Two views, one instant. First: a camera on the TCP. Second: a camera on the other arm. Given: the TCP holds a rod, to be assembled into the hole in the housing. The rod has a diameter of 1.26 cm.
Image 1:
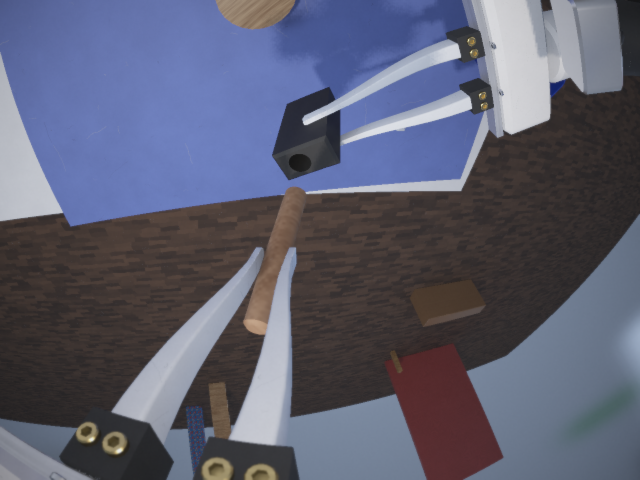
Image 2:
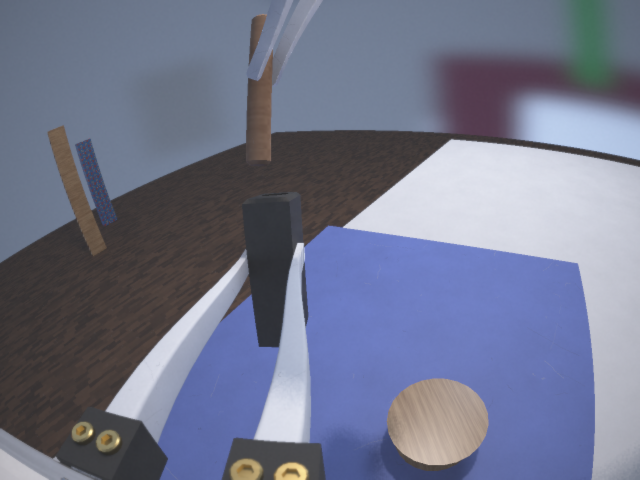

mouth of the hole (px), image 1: (299, 162)
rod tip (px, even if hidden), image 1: (296, 192)
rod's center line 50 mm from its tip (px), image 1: (275, 263)
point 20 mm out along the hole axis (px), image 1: (296, 185)
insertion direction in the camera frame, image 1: [0.05, -0.77, 0.64]
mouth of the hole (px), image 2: (275, 194)
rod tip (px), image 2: (258, 165)
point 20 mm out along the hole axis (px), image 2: (272, 153)
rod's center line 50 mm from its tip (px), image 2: (260, 72)
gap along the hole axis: 15 mm
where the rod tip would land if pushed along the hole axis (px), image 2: (260, 194)
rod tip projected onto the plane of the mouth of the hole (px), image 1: (299, 176)

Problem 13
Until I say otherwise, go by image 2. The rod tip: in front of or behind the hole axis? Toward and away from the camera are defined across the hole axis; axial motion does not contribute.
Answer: behind

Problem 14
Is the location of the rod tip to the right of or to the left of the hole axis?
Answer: left

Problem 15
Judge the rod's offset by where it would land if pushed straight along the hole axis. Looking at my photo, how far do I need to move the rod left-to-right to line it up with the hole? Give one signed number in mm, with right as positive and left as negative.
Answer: +7 mm

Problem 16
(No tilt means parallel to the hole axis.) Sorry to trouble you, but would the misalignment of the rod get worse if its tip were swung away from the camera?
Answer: No

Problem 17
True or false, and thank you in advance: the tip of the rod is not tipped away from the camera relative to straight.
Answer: True
